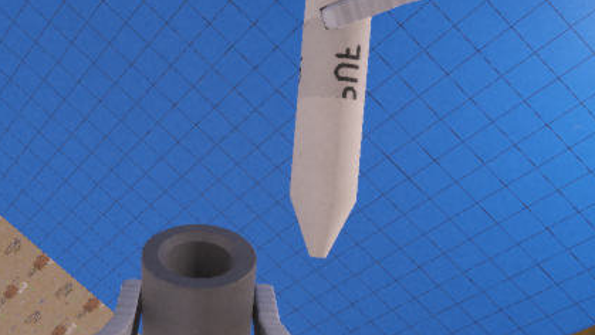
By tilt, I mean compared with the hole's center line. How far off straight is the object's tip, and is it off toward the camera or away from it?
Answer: 25°, toward the camera

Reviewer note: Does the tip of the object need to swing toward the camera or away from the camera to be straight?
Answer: The tip needs to swing 25° away from the camera.

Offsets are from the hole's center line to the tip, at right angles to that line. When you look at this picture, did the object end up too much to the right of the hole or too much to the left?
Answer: right
